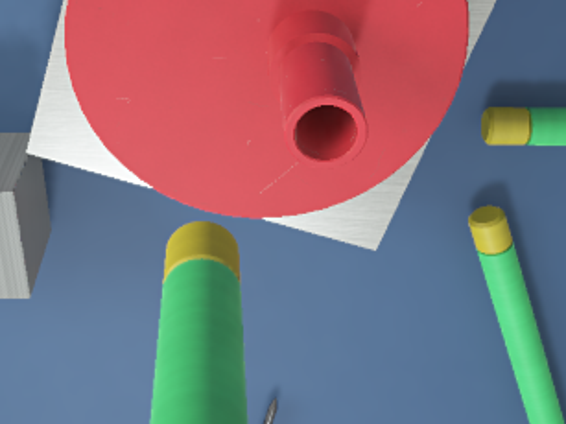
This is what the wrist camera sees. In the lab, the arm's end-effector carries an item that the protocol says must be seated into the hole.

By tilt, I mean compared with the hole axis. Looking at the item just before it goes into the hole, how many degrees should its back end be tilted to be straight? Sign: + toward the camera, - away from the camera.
-4°

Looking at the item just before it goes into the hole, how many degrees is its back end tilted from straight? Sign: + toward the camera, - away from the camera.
+4°

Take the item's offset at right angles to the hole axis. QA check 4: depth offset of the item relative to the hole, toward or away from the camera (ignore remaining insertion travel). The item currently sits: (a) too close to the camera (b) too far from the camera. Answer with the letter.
a

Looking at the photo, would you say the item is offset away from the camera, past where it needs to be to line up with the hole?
No

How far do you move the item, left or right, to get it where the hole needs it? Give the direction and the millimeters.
21.2 mm right
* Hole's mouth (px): [326, 133]
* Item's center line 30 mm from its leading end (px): [199, 384]
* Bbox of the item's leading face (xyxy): [173, 223, 231, 274]
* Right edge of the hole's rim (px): [357, 131]
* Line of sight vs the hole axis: 28 deg
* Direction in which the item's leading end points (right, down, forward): [0.06, -0.39, 0.92]
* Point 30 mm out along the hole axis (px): [342, 218]
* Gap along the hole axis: 51.0 mm
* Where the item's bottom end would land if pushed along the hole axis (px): [210, 96]
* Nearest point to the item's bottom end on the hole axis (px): [357, 297]
